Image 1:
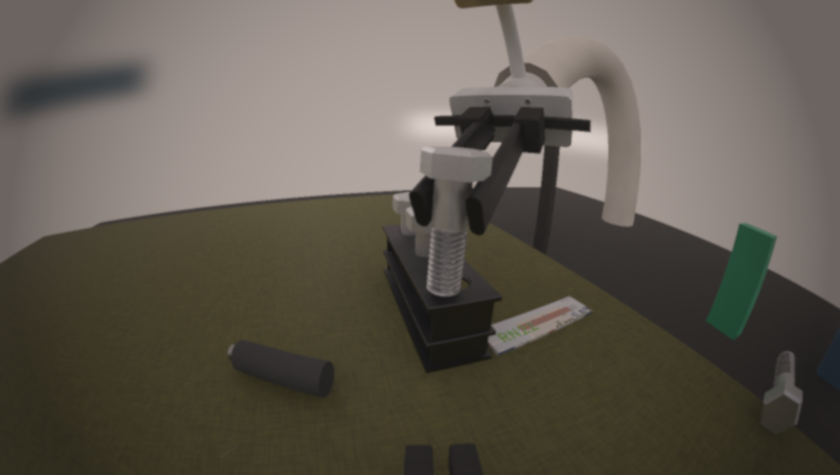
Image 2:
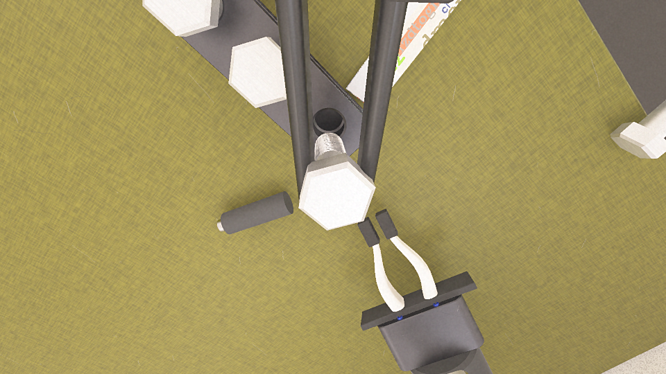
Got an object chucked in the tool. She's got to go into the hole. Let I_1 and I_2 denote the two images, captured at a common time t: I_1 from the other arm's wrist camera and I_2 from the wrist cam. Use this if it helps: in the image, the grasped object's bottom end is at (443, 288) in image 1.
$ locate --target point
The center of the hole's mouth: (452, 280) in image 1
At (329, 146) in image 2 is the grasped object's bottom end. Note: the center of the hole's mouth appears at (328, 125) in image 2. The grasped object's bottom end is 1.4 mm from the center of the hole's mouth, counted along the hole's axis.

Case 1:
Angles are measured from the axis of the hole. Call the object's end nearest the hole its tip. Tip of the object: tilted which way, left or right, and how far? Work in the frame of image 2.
3° to the left
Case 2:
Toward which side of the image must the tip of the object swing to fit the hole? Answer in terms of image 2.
Right
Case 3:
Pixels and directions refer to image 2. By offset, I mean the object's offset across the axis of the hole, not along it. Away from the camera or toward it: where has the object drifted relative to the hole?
Away from it
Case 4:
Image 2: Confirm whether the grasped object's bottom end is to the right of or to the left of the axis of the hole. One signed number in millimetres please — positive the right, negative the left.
0.3
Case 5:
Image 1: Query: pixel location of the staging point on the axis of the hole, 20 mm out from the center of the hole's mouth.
(454, 250)
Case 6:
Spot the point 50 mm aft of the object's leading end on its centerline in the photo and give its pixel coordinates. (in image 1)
(451, 203)
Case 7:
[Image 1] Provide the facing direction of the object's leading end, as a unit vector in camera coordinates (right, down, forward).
[-0.06, 0.93, 0.36]
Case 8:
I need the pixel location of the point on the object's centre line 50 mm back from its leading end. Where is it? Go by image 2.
(333, 174)
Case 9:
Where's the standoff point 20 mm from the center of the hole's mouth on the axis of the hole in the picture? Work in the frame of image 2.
(328, 133)
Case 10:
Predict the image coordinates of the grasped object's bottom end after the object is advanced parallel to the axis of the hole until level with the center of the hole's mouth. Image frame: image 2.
(329, 145)
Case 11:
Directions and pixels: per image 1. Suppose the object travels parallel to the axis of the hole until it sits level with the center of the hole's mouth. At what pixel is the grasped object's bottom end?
(443, 290)
